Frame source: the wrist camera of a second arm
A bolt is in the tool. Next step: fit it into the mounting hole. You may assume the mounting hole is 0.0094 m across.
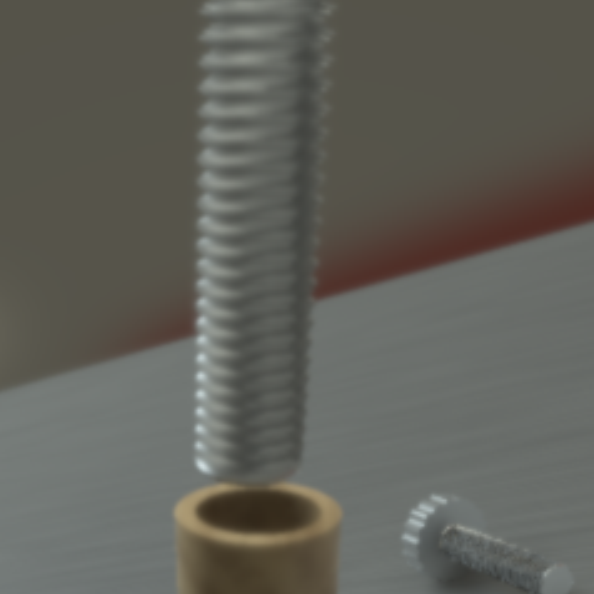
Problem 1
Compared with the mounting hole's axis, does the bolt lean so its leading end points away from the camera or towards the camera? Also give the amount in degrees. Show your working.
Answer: If it were straight, the bolt would be seen about 71° from end-on
It's seen about 65° from end-on
Its tail end leans 71 - 65 = 6° towards the camera, so its leading end points away from the camera
=> 6 deg away
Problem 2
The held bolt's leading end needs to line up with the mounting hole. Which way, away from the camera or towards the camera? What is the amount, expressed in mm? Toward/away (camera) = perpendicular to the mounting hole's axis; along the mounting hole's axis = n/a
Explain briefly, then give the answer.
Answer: Leading end at (248, 464), mounting hole at (258, 510)
Gap along the axis ≈ 3.1 mm
Pushed straight in, it lands at (248, 504)
Its miss has a component of 6.2 px away from the camera
Scale that way ≈ 5.01 px/mm
Offset = 6.2 / 5.01 = 1.2 mm
=> 1.2 mm towards
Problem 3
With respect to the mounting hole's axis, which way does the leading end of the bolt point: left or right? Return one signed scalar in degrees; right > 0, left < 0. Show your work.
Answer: Leading end at (248, 464)
20 mm back along its center line: (261, 165)
If it were straight, that would be at (249, 159)
The difference has a component of 12.3 px right
At about 16.06 px/mm, that's 12.3 / 16.06 = 0.8 mm
Its tail end leans asin(0.8 / 20) = 2° that way, so its leading end points left
=> -2
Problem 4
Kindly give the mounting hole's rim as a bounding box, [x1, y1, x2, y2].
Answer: [194, 488, 321, 535]
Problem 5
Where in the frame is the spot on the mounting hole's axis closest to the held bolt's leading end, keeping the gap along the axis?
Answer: (258, 470)
